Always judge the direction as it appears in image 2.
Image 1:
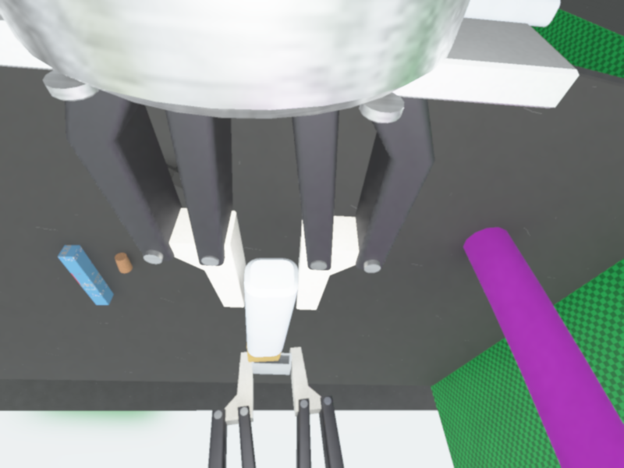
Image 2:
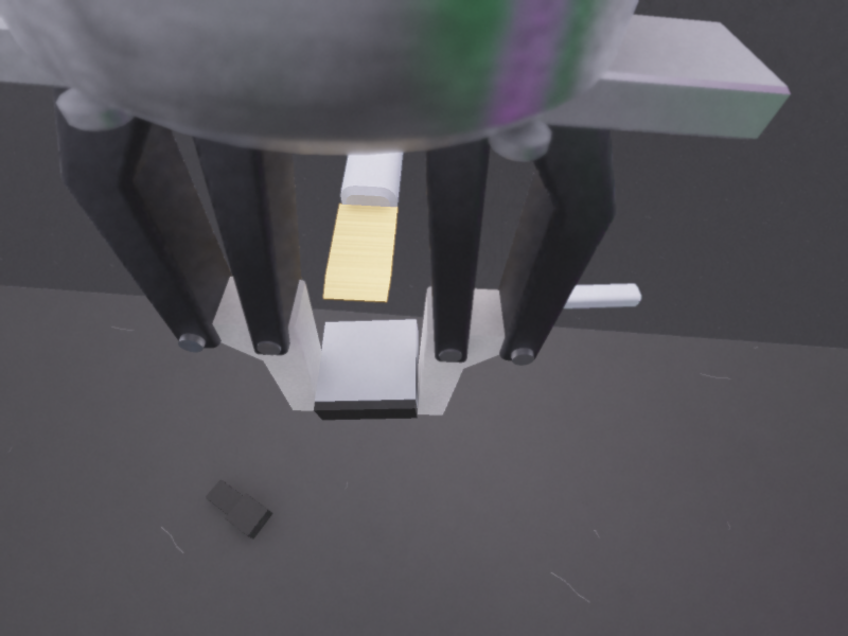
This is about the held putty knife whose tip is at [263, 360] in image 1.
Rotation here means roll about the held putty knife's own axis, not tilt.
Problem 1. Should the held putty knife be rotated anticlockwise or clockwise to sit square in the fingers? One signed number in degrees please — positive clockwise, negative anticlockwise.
-5

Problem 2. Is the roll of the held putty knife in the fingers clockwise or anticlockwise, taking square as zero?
clockwise
